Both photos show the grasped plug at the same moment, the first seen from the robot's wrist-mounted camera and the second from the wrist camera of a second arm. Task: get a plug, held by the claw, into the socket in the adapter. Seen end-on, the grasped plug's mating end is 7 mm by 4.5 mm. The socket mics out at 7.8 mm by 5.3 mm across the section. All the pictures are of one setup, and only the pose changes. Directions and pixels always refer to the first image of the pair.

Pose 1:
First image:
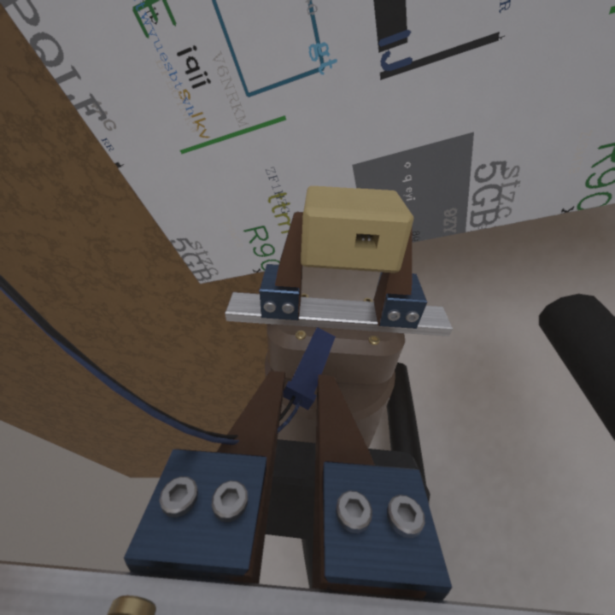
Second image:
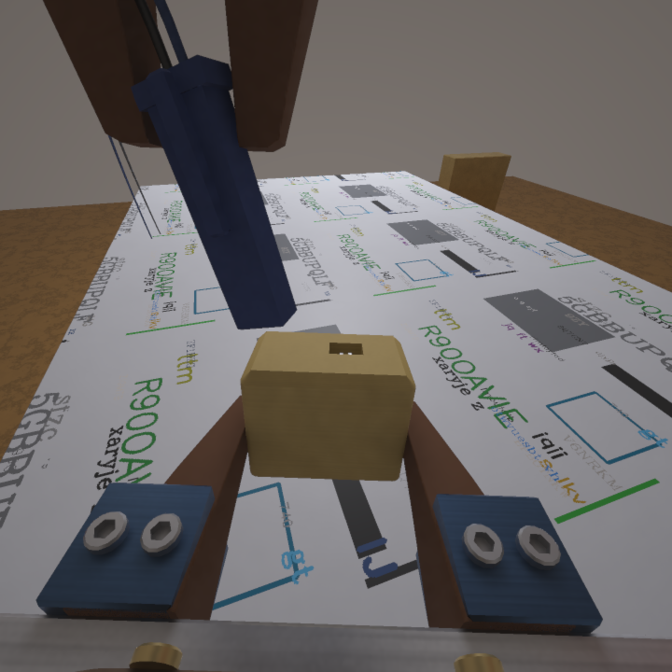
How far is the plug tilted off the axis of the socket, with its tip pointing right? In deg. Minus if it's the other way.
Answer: 15
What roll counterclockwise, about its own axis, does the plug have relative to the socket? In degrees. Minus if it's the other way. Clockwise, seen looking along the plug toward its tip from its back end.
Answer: -17
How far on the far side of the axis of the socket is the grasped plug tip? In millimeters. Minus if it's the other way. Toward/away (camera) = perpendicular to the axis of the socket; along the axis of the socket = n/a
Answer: 24
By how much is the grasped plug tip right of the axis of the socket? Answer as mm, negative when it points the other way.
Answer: -18
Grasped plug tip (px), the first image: x=324, y=335
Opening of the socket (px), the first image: x=366, y=241
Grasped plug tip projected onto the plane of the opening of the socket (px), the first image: x=324, y=303
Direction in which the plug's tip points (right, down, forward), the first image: [0.32, -0.54, 0.78]

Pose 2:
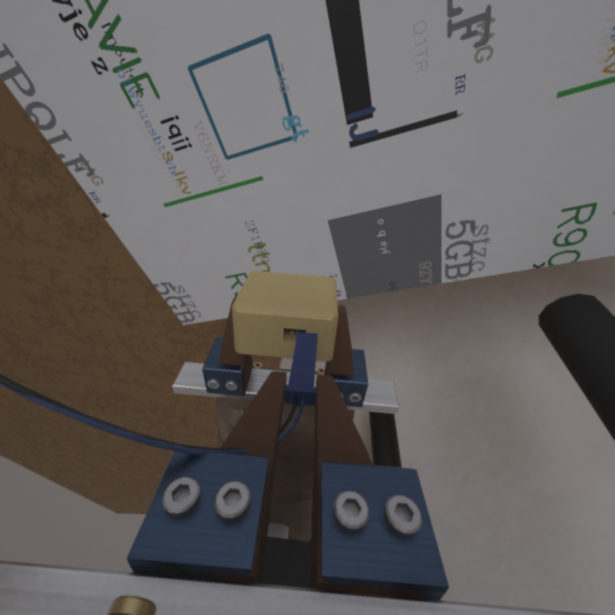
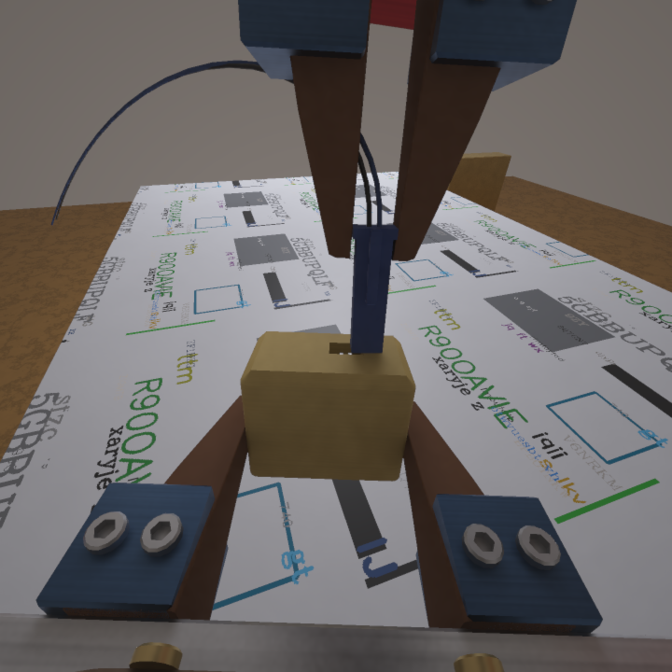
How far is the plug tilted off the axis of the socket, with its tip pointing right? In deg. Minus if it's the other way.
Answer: 1
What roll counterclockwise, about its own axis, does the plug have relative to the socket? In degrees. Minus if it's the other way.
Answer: 2
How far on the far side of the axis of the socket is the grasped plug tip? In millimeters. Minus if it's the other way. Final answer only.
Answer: 0
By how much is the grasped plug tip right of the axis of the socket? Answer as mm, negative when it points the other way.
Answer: 5
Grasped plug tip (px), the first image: x=307, y=337
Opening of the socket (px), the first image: x=294, y=335
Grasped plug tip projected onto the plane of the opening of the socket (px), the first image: x=307, y=337
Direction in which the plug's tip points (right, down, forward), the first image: [0.09, -0.51, 0.86]
